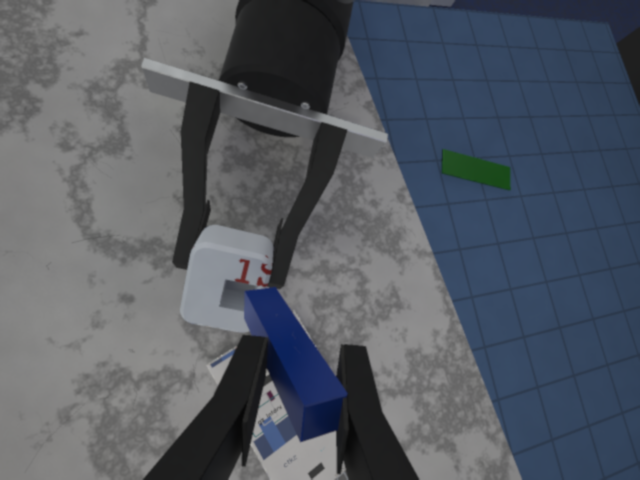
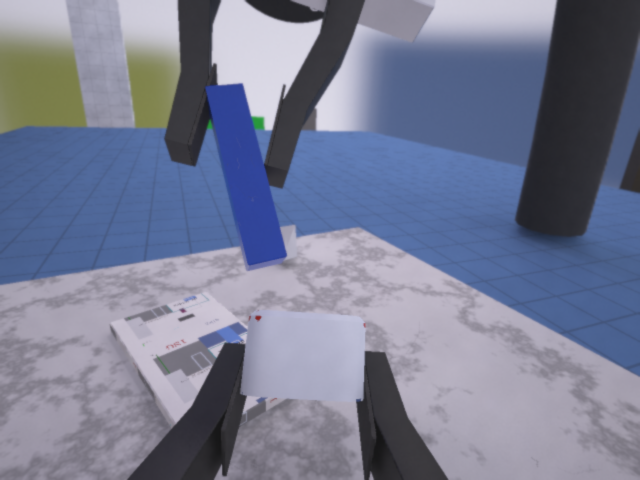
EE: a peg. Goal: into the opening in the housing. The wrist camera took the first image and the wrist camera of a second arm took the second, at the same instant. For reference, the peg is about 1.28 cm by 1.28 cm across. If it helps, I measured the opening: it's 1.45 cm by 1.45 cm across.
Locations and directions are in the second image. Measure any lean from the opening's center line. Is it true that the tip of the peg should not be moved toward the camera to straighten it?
No
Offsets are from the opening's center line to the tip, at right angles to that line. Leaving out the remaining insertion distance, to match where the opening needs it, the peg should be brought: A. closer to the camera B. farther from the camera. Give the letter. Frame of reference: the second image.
B
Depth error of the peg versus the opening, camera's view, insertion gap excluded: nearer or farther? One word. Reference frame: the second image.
nearer
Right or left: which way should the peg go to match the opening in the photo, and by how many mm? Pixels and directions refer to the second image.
Right, 9 mm
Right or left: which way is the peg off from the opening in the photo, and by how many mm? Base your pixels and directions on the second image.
Left, 9 mm
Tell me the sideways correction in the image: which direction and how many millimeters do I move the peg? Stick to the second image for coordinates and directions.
Right, 9 mm
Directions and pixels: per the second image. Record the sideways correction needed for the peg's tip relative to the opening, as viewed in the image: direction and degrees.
Left, 19°
